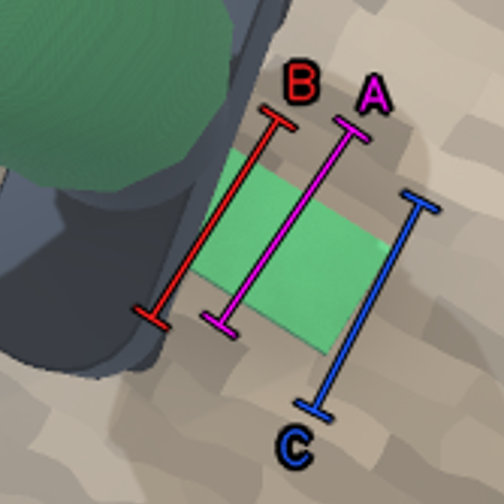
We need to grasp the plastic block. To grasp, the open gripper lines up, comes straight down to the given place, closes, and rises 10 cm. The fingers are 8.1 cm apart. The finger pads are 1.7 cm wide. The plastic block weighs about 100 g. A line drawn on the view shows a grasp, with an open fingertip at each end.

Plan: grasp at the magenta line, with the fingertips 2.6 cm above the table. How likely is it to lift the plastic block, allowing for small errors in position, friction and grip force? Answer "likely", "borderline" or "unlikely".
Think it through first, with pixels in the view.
Open fingertips: (219, 325) and (352, 129)
Way in: clear.
The fingers overlap it by 0.7 cm from their tips.
Width at the pads: 4.1 cm
Once gripped, the pads press on it head-on.
Weight: about 100 g
Center of mass: (260, 241), 0.5 cm horizontally from the middle of where it's gripped
The pads can hold that.
Answer: likely
